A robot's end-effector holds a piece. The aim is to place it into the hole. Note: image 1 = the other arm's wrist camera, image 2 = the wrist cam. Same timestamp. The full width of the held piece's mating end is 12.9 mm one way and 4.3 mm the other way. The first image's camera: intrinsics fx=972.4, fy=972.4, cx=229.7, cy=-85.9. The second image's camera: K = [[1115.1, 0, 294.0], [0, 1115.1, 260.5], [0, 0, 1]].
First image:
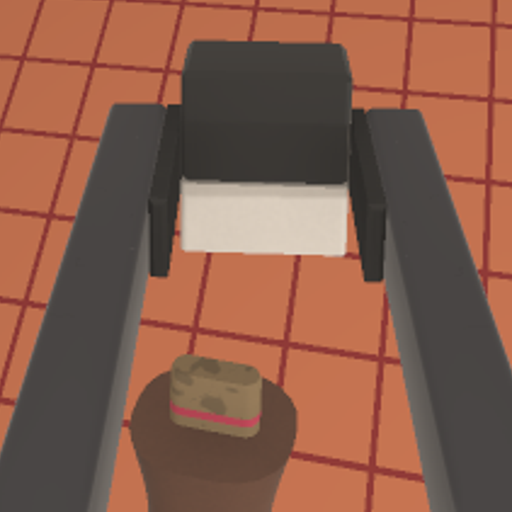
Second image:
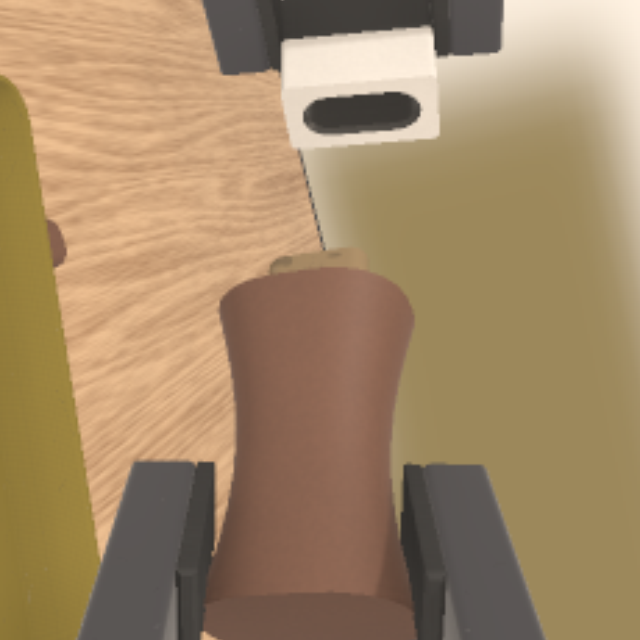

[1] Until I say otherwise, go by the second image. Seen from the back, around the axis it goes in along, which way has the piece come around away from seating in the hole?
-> Counterclockwise
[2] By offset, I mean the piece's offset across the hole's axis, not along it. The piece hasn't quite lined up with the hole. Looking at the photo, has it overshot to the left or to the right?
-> It has overshot to the left.
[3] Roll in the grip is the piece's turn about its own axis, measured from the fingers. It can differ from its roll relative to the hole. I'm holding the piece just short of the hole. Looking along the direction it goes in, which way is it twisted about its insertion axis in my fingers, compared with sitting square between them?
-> Counterclockwise
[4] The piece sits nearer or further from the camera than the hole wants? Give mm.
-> Further, 2 mm.
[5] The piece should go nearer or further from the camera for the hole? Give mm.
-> Nearer, 2 mm.
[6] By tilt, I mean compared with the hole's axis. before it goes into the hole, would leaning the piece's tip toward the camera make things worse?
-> yes
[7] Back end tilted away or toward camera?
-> away
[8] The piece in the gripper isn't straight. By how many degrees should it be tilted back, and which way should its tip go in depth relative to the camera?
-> 2°, tip away from the camera
